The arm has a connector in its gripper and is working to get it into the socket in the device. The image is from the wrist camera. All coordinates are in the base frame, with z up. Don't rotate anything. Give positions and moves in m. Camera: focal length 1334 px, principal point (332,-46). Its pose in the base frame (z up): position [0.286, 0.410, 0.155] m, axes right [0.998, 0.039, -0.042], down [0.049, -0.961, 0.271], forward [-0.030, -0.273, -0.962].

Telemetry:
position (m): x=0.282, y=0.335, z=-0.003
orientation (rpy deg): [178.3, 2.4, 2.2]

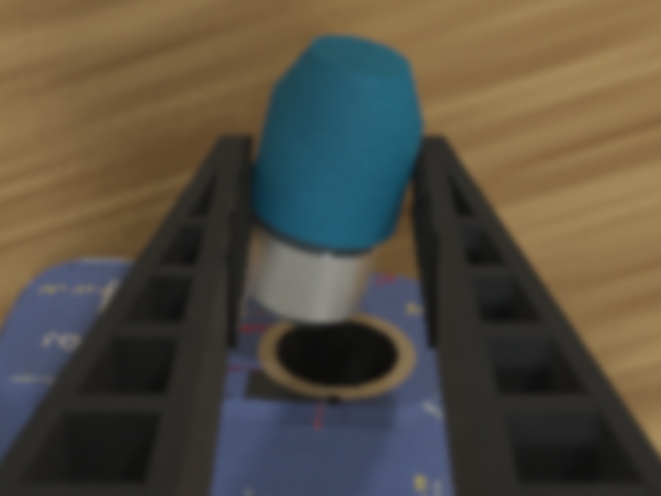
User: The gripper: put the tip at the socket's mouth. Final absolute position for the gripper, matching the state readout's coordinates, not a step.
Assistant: x=0.287, y=0.326, z=-0.006

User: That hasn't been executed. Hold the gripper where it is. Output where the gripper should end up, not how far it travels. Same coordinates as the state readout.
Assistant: x=0.282, y=0.335, z=-0.003
